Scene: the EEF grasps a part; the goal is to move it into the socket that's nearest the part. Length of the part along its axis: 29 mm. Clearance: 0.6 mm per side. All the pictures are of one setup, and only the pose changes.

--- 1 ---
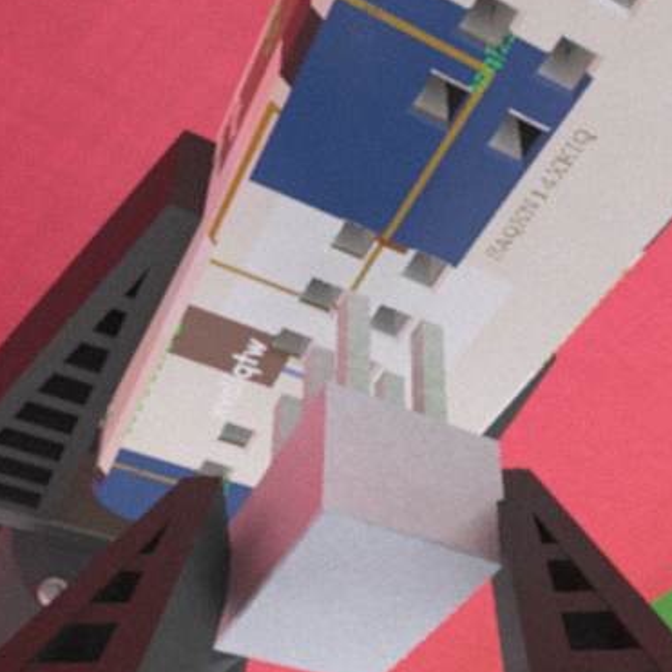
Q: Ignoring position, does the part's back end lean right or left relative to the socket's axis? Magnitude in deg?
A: 0°
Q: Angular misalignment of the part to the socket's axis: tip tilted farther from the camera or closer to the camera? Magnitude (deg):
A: 0°
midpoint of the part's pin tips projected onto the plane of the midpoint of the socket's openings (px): (355, 310)
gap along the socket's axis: 8.5 mm

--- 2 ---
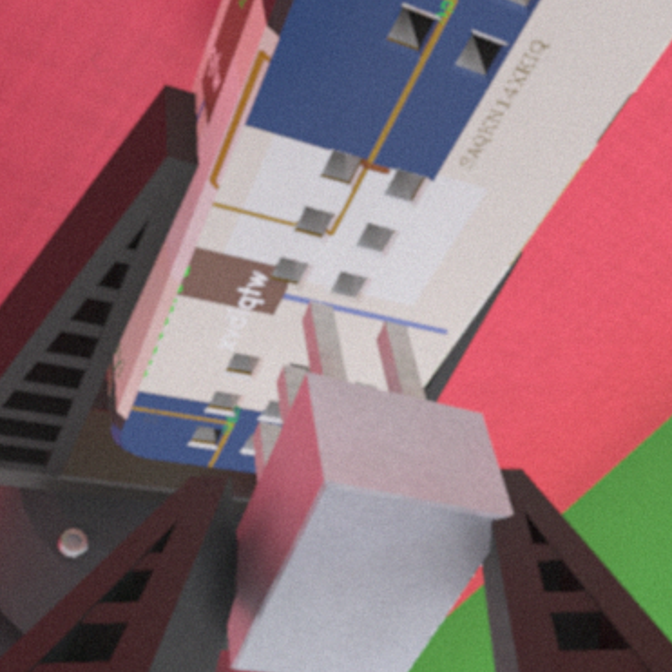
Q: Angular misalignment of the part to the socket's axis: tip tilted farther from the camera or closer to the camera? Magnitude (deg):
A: farther, 11°
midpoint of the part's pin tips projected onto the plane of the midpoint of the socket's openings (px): (296, 217)
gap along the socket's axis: 24.8 mm
